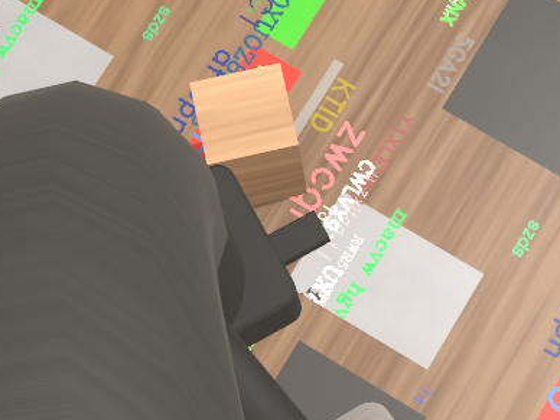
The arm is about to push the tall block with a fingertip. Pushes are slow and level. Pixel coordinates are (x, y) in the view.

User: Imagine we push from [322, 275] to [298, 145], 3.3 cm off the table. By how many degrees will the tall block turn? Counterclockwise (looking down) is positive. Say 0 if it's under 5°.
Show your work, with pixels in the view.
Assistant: In the view, it goes mostly up.
The center of mass is at [252, 141]. Projected to the push's height, it's at [253, 145].
The push's line passes right of the center of mass.
Pushing up, right of the center of mass, turns it counterclockwise.
Answer: 17
